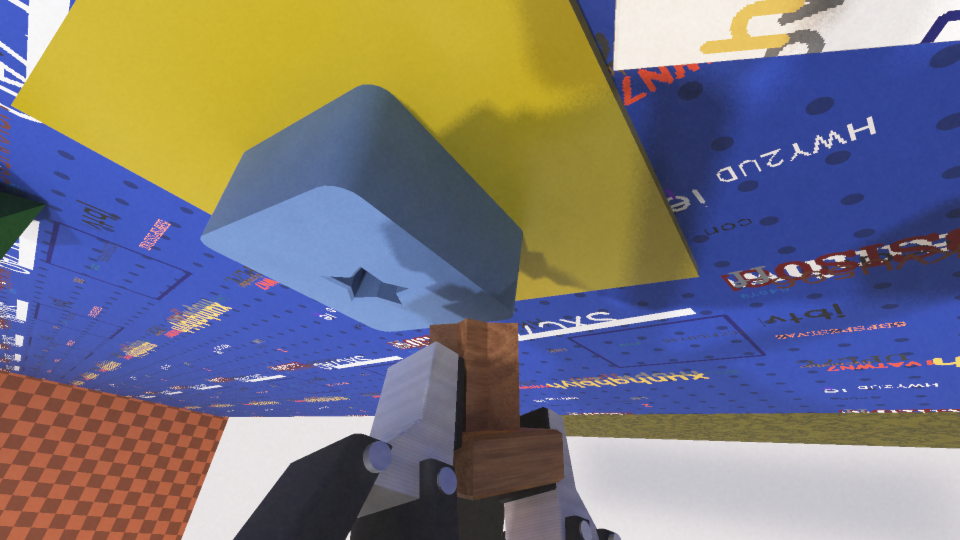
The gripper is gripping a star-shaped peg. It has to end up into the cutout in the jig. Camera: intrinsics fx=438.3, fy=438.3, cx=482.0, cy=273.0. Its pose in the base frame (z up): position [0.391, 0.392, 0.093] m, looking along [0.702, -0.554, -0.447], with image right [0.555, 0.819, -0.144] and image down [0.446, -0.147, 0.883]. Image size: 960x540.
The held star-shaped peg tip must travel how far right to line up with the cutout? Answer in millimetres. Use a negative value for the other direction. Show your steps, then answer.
Tip at (475, 326), cutout at (371, 289)
Gap along the axis ≈ 9.1 mm
Pushed straight in, it lands at (480, 294)
Its miss has a component of 107.9 px right
Scale that way ≈ 3.58 px/mm
Offset = 107.9 / 3.58 = 30.1 mm
=> -30.1
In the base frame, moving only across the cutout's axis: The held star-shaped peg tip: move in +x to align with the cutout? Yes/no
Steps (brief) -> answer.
Move right ≈ -30.2 mm, along [0.72, 0.70, 0.00]
Move away from the camera ≈ 13.2 mm, along [0.70, -0.72, 0.00]
x: -30.2 × 0.72 + 13.2 × 0.7 = -12.5 mm
=> No
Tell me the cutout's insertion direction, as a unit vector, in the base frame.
[0.00, 0.00, -1.00]
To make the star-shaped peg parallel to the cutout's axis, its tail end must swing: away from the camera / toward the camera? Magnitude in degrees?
Toward, 9°
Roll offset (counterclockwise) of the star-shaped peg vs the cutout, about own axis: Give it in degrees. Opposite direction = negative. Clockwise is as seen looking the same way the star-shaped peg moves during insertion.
10
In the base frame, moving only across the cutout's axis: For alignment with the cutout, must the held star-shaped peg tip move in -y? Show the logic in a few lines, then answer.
Move right ≈ -30.2 mm, along [0.72, 0.70, 0.00]
Move away from the camera ≈ 13.2 mm, along [0.70, -0.72, 0.00]
y: -30.2 × 0.7 + 13.2 × -0.72 = -30.6 mm
=> Yes
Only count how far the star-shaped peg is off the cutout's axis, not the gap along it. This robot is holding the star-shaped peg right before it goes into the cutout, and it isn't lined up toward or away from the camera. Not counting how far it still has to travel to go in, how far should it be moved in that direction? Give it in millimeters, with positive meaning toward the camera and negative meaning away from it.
-13.2 mm
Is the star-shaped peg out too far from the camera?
No
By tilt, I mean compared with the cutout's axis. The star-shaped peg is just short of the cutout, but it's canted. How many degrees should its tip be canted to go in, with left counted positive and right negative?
-10°
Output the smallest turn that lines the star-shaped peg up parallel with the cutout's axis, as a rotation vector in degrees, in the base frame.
[1, -13, 0]
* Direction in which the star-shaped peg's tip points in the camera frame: [0.00, -0.96, 0.28]
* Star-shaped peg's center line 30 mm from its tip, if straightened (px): (456, 447)
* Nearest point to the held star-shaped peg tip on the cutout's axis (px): (362, 319)
